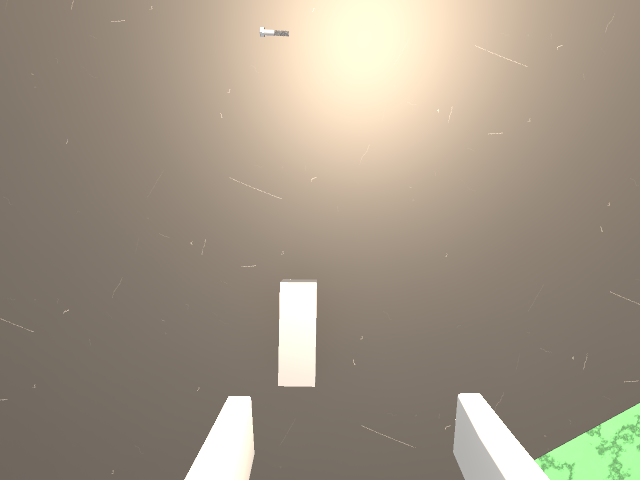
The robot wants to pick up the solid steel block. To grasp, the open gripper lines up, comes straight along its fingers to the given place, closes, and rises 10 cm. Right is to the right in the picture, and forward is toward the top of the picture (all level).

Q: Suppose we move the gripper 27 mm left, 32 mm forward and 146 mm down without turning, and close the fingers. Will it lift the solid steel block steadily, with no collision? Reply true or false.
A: true

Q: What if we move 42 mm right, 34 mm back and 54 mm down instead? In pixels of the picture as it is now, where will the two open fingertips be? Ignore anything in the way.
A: [364, 450] and [507, 448]

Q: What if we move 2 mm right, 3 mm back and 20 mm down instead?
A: [268, 410] and [443, 408]
